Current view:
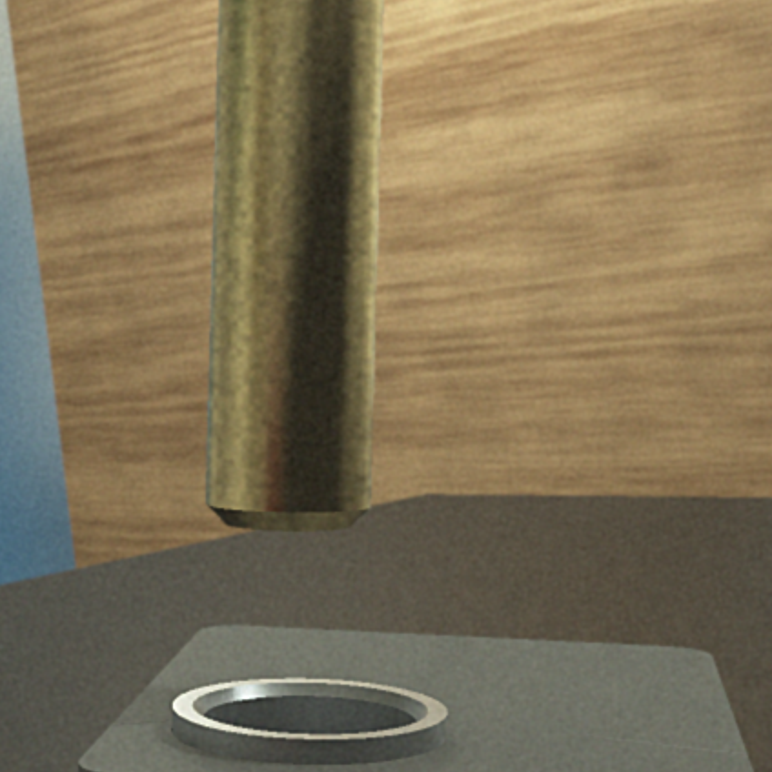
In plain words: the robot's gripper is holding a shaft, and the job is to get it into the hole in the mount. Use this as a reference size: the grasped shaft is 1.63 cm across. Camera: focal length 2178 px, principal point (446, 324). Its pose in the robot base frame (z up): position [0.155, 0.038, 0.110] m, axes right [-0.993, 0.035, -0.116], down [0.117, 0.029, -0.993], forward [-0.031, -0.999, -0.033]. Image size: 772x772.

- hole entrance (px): (310, 707)
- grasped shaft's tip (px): (287, 525)
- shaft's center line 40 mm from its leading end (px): (298, 119)
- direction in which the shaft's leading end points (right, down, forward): [-0.03, 1.00, 0.00]
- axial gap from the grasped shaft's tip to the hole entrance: 15 mm
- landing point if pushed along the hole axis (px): (282, 674)
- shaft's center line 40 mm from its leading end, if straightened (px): (302, 118)
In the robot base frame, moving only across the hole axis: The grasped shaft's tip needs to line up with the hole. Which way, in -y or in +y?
+y
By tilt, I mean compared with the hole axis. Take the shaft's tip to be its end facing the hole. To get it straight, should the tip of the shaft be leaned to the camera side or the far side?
Lean it 2° to the far side.
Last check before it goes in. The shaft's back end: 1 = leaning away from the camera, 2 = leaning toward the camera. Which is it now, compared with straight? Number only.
1
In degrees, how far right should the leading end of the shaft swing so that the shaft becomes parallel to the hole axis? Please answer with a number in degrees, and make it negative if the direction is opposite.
-1
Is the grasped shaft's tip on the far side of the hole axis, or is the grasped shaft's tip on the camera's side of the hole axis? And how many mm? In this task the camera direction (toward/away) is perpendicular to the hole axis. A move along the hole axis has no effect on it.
far side, 14 mm
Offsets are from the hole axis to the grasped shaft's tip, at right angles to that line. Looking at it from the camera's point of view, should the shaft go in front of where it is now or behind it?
front
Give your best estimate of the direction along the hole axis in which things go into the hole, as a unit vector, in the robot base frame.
[0.15, -0.01, -0.99]
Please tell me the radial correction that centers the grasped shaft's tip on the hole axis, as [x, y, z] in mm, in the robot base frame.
[-3.1, 14.4, -0.7]
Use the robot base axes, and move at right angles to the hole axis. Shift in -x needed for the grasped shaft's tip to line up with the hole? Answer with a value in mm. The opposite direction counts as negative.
+3
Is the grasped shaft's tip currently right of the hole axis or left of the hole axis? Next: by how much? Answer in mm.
left, 3 mm
